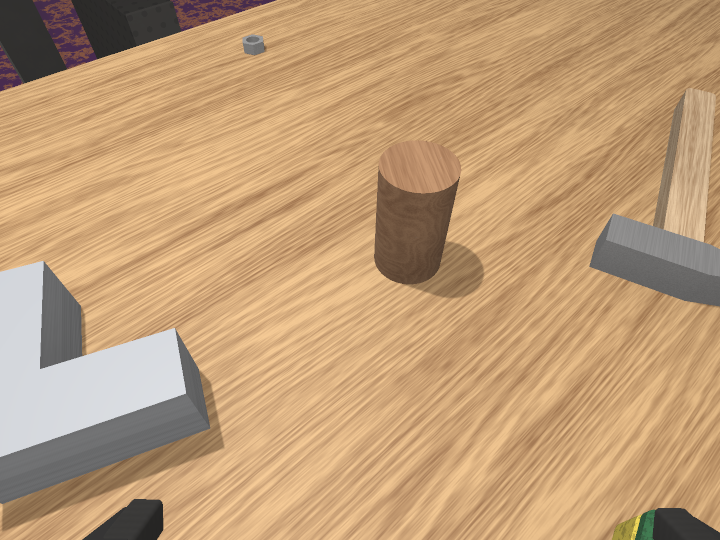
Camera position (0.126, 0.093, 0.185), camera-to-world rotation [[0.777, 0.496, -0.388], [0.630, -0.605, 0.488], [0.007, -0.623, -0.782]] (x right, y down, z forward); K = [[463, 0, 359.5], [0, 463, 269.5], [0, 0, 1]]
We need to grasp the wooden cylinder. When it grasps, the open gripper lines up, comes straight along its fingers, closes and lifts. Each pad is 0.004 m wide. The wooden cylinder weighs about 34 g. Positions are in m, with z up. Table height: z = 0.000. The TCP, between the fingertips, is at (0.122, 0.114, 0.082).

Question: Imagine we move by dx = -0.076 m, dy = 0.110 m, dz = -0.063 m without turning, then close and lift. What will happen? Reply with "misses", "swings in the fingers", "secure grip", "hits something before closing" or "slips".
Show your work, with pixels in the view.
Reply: Open fingertips: (299, 236) and (499, 239)
Their height above the table: 0.019 m
Way in: clear.
The fingers overlap it by 0.021 m from their tips.
Width at the pads: 0.033 m
Once gripped, the pads press on it about 5° from head-on.
Weight: about 34 g
Center of mass: (412, 216)
The pads can hold that.
Answer: secure grip

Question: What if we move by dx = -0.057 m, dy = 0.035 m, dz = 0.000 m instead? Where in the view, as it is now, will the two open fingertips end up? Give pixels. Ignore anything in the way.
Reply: (144, 266) and (486, 271)

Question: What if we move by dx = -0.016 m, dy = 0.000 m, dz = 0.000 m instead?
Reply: (118, 462) and (575, 469)

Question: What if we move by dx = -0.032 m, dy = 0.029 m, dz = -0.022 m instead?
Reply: (205, 368) and (535, 374)

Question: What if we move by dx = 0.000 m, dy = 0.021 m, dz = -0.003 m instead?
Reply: (246, 436) and (676, 443)
